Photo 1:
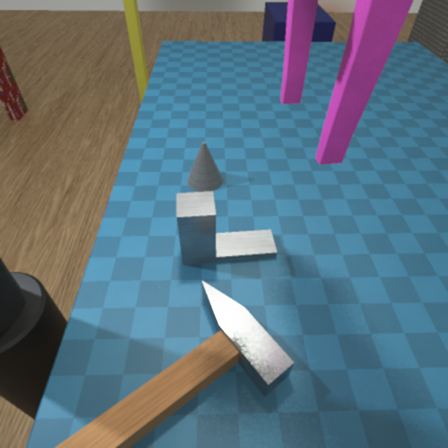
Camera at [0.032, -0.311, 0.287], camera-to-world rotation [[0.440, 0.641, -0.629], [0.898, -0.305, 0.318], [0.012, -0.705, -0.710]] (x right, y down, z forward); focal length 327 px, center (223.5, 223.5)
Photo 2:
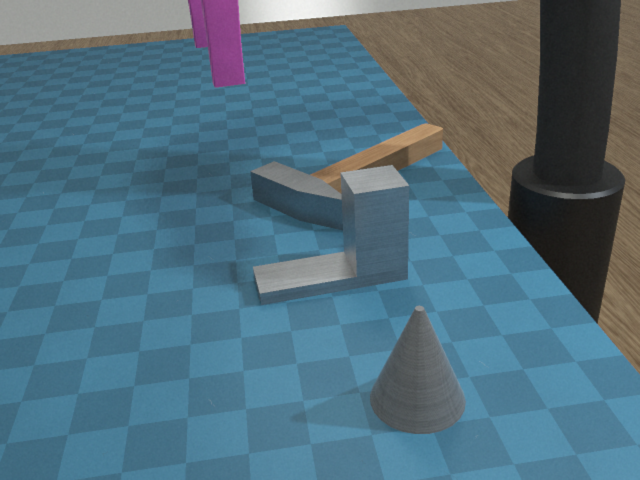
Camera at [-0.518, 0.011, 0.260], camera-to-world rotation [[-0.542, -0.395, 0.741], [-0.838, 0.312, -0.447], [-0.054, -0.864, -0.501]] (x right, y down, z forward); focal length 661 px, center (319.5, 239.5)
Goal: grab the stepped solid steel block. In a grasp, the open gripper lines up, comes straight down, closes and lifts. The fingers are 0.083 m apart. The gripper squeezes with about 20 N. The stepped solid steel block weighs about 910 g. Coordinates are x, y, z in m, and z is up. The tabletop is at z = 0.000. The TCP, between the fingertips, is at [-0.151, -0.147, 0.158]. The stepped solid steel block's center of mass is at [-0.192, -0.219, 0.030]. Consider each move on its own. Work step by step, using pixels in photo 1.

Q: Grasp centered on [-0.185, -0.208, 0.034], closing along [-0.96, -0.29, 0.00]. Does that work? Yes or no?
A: Open fingertips: [193, 211] and [246, 253]
Their height above the table: 0.034 m
Way in: clear.
The fingers overlap it by 0.039 m from their tips.
They meet a corner or a slope.
That's too steep for friction to hold.
Answer: No

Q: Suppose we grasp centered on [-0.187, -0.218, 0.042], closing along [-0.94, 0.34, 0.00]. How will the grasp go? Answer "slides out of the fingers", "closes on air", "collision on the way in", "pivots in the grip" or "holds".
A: Open fingertips: [205, 201] and [212, 258]
Their height above the table: 0.042 m
Way in: clear.
The fingers overlap it by 0.030 m from their tips.
Width at the pads: 0.034 m
Once gripped, the pads press on it head-on.
Weight: about 910 g
Center of mass: [206, 232], 0.004 m horizontally from the middle of where it's gripped
The pads can hold that.
Answer: holds

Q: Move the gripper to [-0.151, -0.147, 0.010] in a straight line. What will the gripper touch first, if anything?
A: Path of the gripper's tip: [307, 127] to [281, 248]
Height above the table: 0.158 m to 0.010 m
Nothing is in the way.
Answer: Nothing

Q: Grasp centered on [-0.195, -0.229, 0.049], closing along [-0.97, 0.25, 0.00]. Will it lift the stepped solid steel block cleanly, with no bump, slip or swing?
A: Open fingertips: [190, 195] and [202, 251]
Their height above the table: 0.049 m
Way in: clear.
The fingers overlap it by 0.024 m from their tips.
Width at the pads: 0.036 m
Once gripped, the pads press on it about 5° from head-on.
Weight: about 910 g
Center of mass: [206, 232], 0.010 m horizontally from the middle of where it's gripped
The pads can hold that.
Answer: Yes.

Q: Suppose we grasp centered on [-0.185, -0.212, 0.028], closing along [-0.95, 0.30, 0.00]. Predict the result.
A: Open fingertips: [210, 210] and [220, 266]
Their height above the table: 0.028 m
Way in: clear.
The fingers overlap it by 0.045 m from their tips.
Width at the pads: 0.034 m
Once gripped, the pads press on it head-on.
Weight: about 910 g
Center of mass: [206, 232], 0.007 m horizontally from the middle of where it's gripped
The pads can hold that.
Answer: It's held firmly, and lifts cleanly.

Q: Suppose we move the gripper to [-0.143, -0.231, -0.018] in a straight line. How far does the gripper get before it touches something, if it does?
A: Path of the gripper's tip: [307, 127] to [216, 296]
Height above the table: 0.158 m to -0.018 m
After 0.145 m, a finger hits the hammer at [235, 307].
Answer: About 0.145 m

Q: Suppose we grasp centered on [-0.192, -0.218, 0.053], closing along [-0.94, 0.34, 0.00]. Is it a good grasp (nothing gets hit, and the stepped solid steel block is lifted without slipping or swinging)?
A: Open fingertips: [204, 191] and [210, 247]
Their height above the table: 0.053 m
Way in: clear.
The fingers overlap it by 0.020 m from their tips.
Width at the pads: 0.034 m
Once gripped, the pads press on it head-on.
Weight: about 910 g
Center of mass: [206, 232], 0.003 m horizontally from the middle of where it's gripped
The pads can hold that.
Answer: Yes.

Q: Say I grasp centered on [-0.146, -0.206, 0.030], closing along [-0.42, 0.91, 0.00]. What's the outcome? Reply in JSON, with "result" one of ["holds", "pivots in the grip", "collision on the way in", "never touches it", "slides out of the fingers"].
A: Open fingertips: [210, 286] and [261, 235]
Their height above the table: 0.030 m
Way in: clear.
Between the pads: nothing. They close 0.020 m short of it.
Answer: {"result": "never touches it"}
